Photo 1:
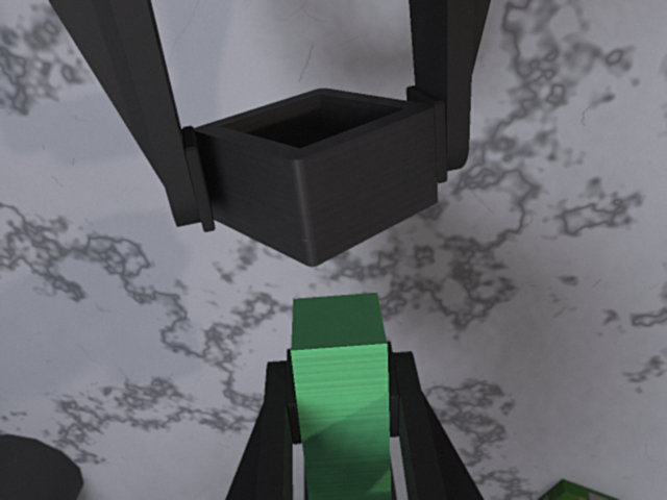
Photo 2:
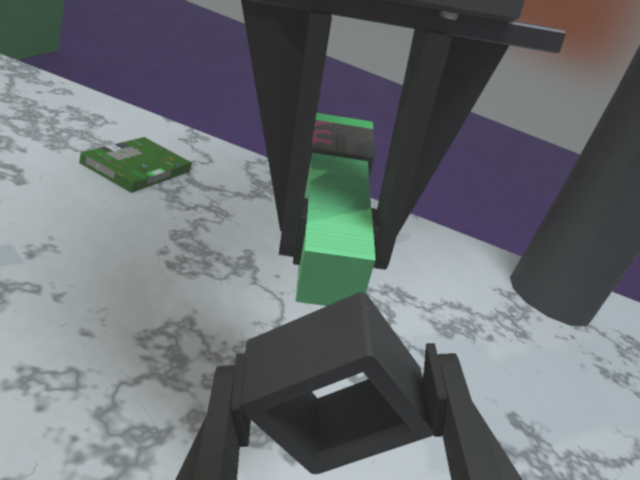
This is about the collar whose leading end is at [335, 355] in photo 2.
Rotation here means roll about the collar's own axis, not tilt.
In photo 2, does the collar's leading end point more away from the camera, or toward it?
Away
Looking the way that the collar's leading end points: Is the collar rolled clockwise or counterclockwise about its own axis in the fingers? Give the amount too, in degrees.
Counterclockwise, 27°
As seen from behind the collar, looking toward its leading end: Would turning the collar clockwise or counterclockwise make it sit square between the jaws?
Clockwise
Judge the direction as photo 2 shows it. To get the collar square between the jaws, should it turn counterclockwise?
No
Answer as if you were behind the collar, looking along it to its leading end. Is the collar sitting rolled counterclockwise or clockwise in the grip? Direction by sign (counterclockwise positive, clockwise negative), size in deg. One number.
+27
